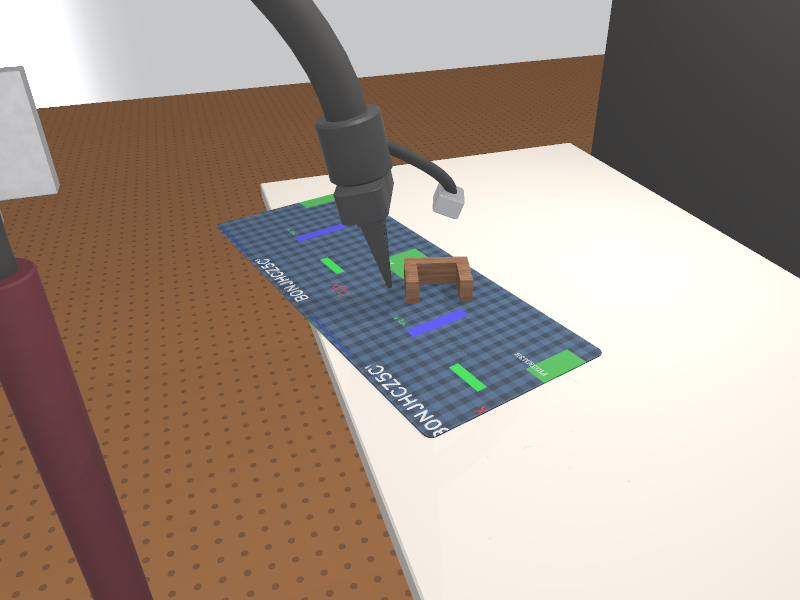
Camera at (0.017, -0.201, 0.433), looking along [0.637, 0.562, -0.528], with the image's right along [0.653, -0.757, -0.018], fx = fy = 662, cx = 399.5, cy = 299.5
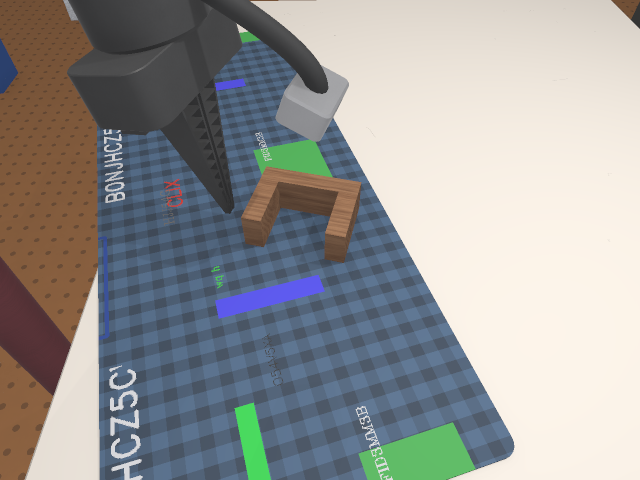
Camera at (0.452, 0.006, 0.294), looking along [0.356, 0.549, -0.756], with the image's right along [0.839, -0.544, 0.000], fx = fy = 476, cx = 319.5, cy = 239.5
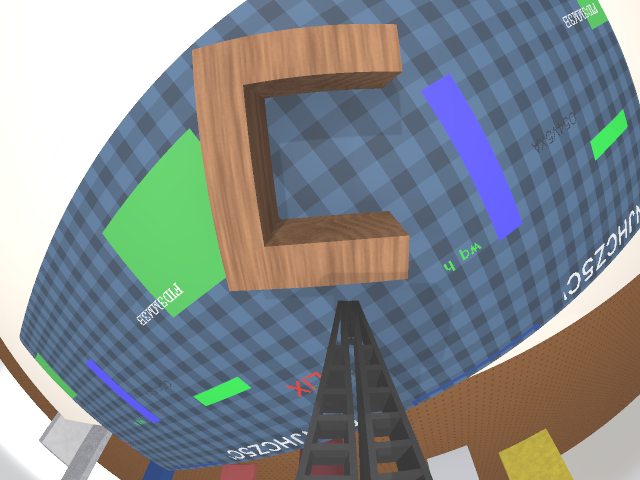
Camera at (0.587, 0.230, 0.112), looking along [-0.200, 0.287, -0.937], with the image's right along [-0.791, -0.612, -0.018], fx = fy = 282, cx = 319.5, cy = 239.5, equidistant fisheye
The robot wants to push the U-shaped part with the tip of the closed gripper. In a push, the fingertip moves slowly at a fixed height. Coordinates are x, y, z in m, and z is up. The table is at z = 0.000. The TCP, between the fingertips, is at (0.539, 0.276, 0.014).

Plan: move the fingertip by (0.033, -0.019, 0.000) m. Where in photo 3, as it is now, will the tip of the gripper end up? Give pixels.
(312, 223)

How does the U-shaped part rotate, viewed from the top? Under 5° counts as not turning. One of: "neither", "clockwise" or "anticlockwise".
neither

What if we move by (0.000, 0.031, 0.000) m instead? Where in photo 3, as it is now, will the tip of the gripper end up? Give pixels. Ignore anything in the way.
(303, 348)
